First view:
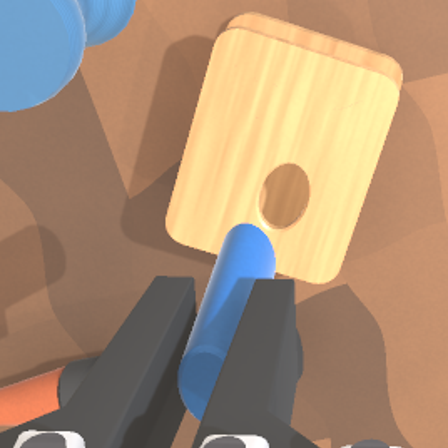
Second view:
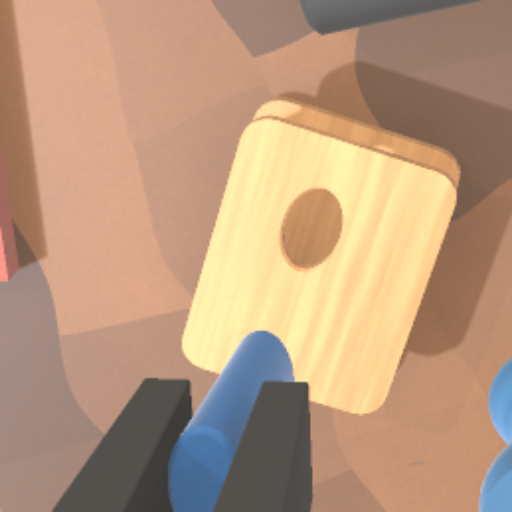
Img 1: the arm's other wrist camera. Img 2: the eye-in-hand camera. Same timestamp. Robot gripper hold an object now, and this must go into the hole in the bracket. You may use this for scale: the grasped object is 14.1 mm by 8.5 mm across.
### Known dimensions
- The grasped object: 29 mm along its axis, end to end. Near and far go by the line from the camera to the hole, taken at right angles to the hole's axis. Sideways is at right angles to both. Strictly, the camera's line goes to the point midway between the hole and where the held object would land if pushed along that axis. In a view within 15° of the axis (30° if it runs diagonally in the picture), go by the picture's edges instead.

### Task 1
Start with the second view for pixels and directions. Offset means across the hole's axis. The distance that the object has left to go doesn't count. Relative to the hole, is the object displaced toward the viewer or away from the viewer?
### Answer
Away from the viewer
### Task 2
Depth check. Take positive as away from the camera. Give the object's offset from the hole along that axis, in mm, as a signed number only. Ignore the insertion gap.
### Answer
+6.5
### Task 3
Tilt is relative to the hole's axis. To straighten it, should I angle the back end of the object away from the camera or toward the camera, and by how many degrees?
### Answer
Away from the camera, 6 degrees
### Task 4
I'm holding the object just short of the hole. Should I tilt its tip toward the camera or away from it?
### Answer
Toward the camera.
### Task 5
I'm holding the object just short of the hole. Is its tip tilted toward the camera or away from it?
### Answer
Away from the camera.
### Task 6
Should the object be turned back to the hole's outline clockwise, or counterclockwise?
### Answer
clockwise
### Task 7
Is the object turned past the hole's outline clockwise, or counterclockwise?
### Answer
counterclockwise
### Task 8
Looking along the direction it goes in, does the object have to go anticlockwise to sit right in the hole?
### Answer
No
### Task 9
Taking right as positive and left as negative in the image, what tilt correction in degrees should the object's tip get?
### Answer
-4°
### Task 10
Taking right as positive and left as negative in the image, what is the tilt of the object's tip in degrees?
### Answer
4°
